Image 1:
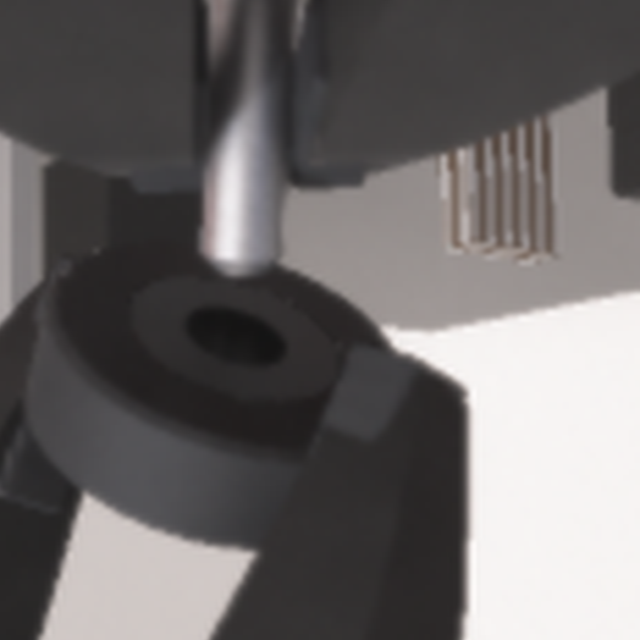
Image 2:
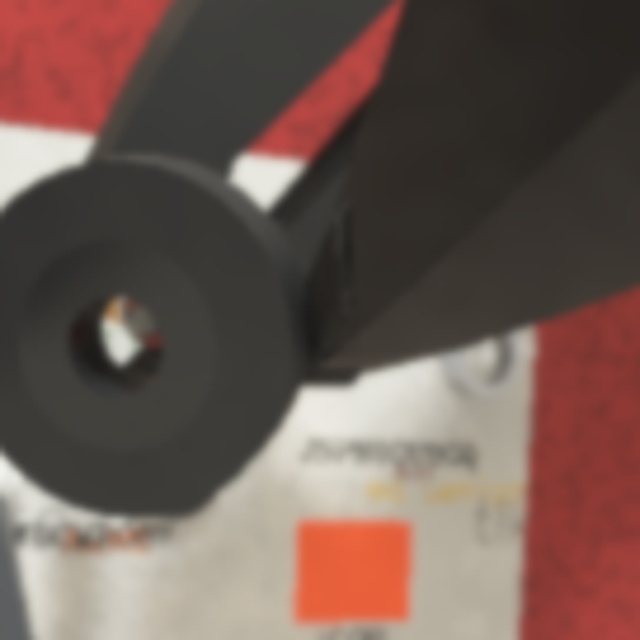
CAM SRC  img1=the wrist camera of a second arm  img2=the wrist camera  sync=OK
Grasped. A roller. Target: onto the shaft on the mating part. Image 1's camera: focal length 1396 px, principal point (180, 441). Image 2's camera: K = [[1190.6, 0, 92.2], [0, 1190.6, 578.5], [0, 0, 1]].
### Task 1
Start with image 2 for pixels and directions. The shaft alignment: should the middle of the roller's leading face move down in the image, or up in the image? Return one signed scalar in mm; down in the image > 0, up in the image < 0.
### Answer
-0.7
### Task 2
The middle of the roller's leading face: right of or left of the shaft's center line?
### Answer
left
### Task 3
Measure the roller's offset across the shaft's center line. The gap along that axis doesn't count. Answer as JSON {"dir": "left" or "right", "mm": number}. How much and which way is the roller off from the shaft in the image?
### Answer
{"dir": "left", "mm": 1.1}
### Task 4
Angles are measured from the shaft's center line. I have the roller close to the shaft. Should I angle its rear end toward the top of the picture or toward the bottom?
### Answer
Top
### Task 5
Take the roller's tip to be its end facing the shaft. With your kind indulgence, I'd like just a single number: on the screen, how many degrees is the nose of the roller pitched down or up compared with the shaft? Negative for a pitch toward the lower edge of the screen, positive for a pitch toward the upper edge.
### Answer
+1.8°
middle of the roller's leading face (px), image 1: (235, 335)
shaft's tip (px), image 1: (242, 271)
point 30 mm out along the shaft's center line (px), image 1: (227, 577)
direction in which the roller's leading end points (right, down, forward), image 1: [0.25, -0.78, -0.57]
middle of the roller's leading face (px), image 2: (148, 330)
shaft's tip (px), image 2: (155, 316)
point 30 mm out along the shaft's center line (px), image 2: (177, 361)
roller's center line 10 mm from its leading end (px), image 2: (117, 347)
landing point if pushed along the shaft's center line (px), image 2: (144, 322)
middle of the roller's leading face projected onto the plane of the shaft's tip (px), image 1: (239, 268)
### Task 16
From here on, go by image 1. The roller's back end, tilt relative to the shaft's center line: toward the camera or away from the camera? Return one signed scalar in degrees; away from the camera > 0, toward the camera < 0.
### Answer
16.6
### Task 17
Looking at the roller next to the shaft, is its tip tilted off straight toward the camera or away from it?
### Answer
Its tip is tilted off toward the camera.
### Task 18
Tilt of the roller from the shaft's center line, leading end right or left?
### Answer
right
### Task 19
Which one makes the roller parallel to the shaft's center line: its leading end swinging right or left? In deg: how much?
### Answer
left, 13.4°
